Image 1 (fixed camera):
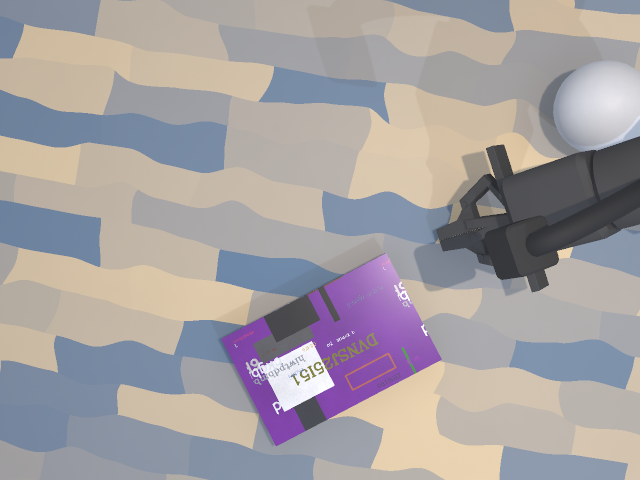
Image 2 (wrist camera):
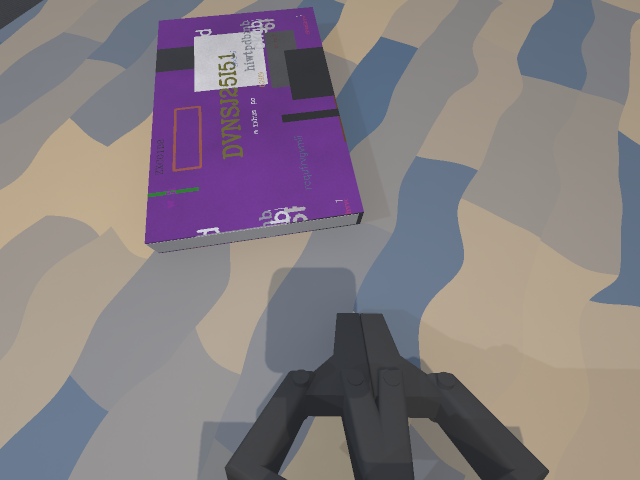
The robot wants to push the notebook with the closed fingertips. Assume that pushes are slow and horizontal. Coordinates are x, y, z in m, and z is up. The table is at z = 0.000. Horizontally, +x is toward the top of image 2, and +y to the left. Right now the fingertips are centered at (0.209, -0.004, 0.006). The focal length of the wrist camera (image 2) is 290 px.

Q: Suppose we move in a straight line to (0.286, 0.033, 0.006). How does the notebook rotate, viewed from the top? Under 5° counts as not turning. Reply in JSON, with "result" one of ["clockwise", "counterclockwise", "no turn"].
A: {"result": "no turn"}

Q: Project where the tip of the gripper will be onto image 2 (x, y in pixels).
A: (273, 157)

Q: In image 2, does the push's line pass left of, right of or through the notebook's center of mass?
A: Through it

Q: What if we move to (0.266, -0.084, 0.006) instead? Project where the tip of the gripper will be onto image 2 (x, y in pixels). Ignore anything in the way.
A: (528, 195)

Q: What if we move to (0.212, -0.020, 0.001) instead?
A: (398, 316)
